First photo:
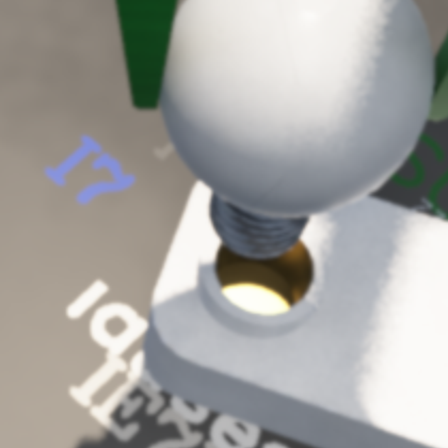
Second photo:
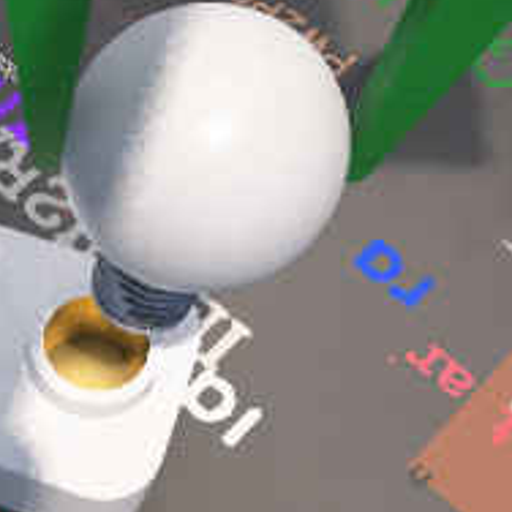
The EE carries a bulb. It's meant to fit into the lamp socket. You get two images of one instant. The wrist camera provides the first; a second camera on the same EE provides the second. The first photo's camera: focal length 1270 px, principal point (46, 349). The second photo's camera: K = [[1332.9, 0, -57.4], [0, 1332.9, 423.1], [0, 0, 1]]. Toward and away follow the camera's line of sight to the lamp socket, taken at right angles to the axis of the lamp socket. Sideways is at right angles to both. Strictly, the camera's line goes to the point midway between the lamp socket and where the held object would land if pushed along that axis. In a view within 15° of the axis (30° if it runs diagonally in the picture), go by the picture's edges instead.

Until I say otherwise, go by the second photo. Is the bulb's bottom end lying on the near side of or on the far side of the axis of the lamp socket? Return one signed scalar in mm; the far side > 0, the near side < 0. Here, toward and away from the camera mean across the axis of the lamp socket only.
+1.5

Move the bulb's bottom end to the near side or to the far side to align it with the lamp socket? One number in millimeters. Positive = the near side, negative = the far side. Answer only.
+1.5

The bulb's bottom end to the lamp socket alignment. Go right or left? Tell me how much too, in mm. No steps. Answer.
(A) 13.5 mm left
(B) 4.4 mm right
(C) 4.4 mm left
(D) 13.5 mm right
C
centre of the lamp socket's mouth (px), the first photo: (264, 266)
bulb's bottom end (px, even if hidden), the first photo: (257, 215)
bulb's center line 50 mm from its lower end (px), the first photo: (306, 32)
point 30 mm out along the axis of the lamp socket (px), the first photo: (298, 183)
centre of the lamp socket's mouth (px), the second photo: (96, 342)
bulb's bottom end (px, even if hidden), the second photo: (141, 289)
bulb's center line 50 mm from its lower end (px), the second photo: (224, 99)
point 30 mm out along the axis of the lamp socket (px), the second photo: (122, 256)
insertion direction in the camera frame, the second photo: [-0.02, 0.38, 0.93]
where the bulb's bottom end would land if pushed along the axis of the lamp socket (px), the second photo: (123, 342)
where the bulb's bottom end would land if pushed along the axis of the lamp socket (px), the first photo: (238, 266)

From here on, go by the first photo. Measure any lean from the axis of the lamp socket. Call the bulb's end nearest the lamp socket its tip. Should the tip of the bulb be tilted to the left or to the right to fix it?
The tip should be tilted to the left.

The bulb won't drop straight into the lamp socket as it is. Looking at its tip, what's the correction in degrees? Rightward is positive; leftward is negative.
-3°
